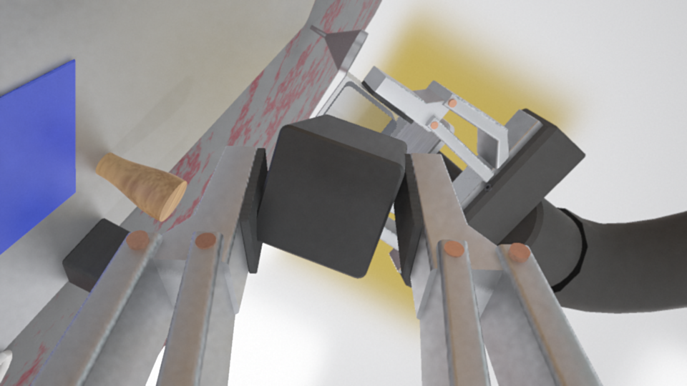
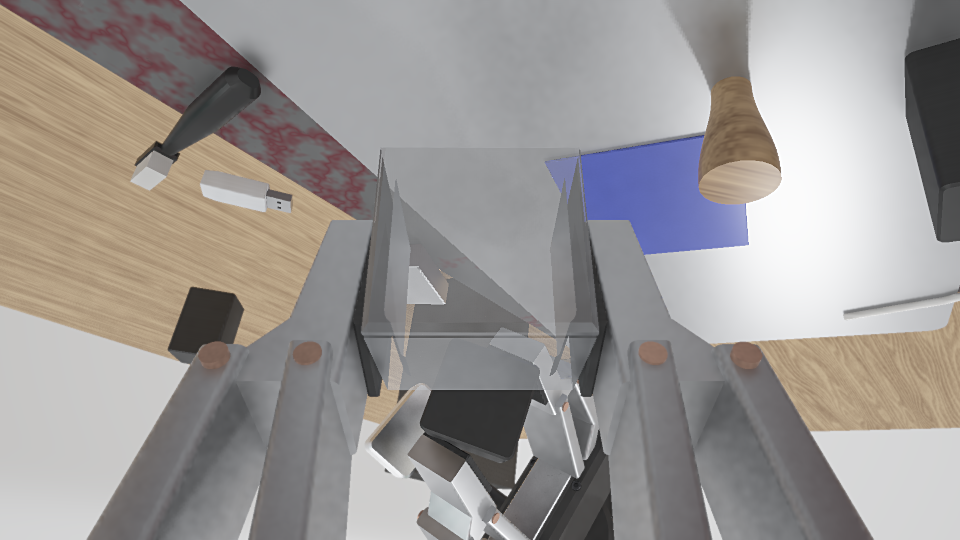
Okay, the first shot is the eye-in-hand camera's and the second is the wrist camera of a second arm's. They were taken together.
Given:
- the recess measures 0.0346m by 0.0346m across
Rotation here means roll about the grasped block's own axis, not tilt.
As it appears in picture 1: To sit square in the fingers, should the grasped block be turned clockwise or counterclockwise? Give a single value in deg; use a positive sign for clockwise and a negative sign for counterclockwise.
-16
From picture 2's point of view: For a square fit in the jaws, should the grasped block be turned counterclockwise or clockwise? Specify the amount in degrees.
clockwise, 16°
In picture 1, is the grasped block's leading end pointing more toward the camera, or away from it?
away
